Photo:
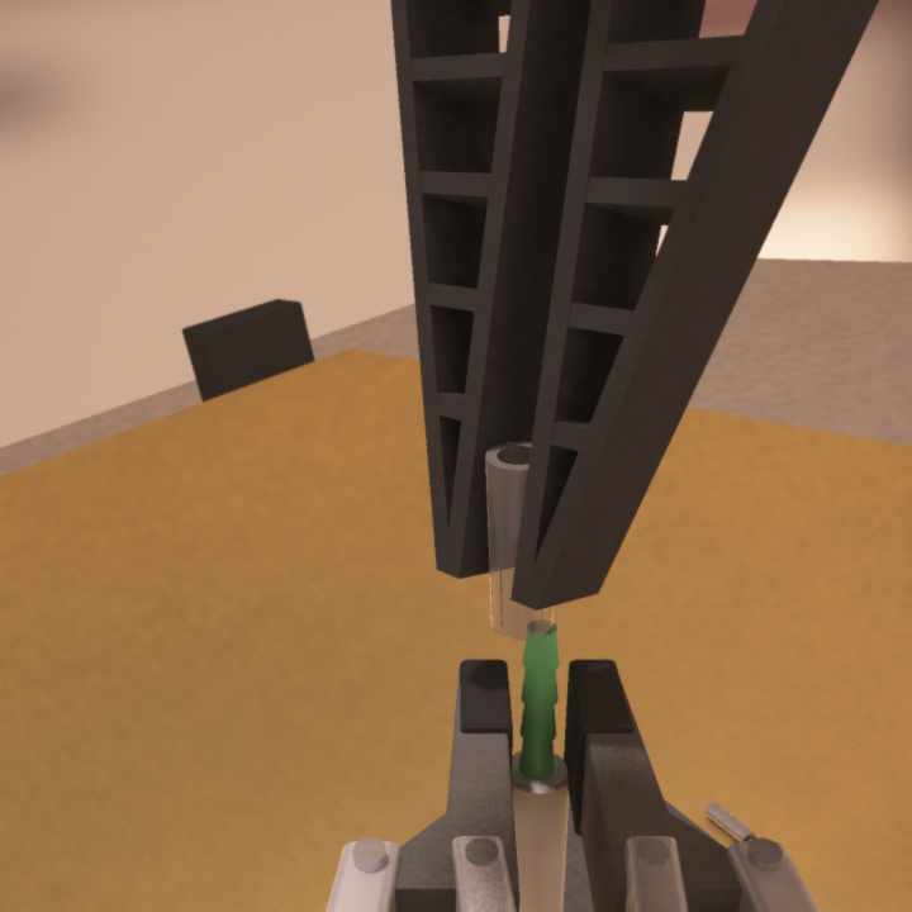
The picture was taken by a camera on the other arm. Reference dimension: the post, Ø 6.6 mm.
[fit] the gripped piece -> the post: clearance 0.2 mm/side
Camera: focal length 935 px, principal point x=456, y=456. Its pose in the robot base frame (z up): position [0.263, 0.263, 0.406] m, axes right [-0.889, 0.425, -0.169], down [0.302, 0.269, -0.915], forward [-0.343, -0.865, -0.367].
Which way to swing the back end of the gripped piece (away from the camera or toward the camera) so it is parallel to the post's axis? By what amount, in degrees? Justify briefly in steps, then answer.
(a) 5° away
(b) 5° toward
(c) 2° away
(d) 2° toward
Leading end at x=521, y=622
30 mm back along its center line: x=519, y=465
If it were straight, that would be at x=526, y=459
The difference has a component of 5.4 px toward the camera
At about 2.26 px/mm, that's 5.4 / 2.26 = 2.4 mm
Its back end leans asin(2.4 / 30) = 5° that way, so its leading end points away from the camera
Answer: a

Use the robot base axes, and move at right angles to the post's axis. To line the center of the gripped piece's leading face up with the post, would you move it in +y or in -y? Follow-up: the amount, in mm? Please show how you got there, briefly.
Move right ≈ 3.5 mm, along [-0.85, 0.51, -0.17]
Move away from the camera ≈ 0.1 mm, along [-0.51, -0.86, -0.04]
y: 3.5 × 0.51 + 0.1 × -0.86 = 1.7 mm
Answer: +y, 1.7 mm

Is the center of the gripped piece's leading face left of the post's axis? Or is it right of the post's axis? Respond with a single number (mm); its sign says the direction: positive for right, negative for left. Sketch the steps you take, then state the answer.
Leading end at x=521, y=622, post at x=542, y=627
Gap along the axis ≈ 0.8 mm
Pushed straight on, it lands at x=521, y=626
Its miss has a component of 20.2 px left
Scale that way ≈ 5.83 px/mm
Offset = 20.2 / 5.83 = 3.5 mm
Answer: -3.5

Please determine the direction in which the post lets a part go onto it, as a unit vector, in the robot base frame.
[0.16, -0.05, -0.99]

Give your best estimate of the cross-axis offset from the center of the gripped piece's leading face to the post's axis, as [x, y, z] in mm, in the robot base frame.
[-3.0, 1.6, -0.6]

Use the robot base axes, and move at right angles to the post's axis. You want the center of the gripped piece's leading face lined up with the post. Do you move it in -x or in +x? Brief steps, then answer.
Move right ≈ 3.5 mm, along [-0.85, 0.51, -0.17]
Move away from the camera ≈ 0.1 mm, along [-0.51, -0.86, -0.04]
x: 3.5 × -0.85 + 0.1 × -0.51 = -3.0 mm
Answer: -x

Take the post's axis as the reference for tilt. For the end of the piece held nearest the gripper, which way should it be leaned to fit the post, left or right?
right

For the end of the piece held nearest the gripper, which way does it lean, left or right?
left

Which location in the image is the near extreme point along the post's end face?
x=541, y=635

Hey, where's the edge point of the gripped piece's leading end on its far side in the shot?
x=522, y=605

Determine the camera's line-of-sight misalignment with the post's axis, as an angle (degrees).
59°

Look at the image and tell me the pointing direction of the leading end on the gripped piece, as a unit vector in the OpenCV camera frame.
[0.04, 0.90, 0.42]

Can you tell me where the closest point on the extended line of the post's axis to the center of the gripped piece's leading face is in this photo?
x=542, y=623
